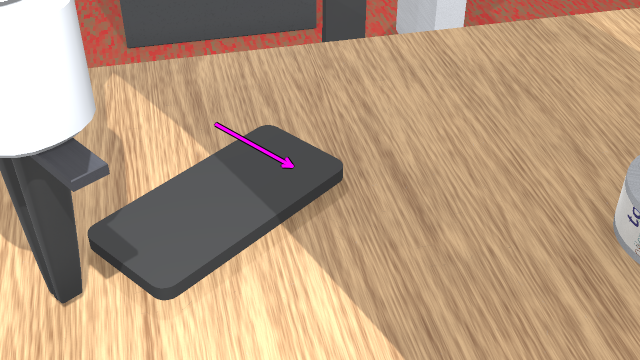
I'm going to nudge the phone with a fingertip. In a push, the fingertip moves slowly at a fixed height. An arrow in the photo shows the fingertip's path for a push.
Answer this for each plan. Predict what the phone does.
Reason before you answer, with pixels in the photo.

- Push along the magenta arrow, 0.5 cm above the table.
Center of mass: (222, 202)
Path: (216, 124) to (291, 166)
Looking along the push, its line passes 5.4 cm left of the center of mass.
Pushing on the left turns it clockwise.
Answer: It slides, and turns clockwise by about 30° (seen from above).
